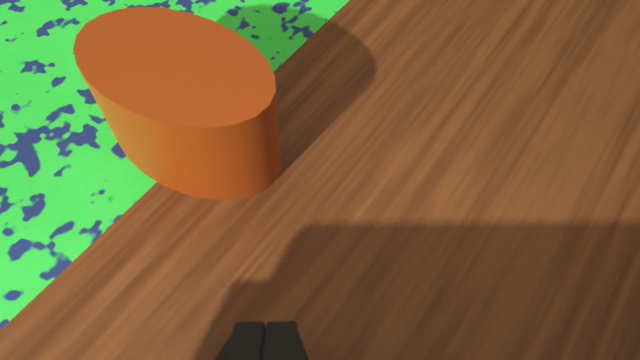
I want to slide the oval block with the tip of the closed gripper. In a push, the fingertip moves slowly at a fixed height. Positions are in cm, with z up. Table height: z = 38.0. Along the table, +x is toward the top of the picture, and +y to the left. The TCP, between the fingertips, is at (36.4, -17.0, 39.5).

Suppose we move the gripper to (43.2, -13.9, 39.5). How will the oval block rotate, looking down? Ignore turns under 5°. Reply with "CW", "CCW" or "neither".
neither

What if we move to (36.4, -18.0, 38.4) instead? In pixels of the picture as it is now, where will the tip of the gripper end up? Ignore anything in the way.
(305, 346)

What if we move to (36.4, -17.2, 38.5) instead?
(279, 344)
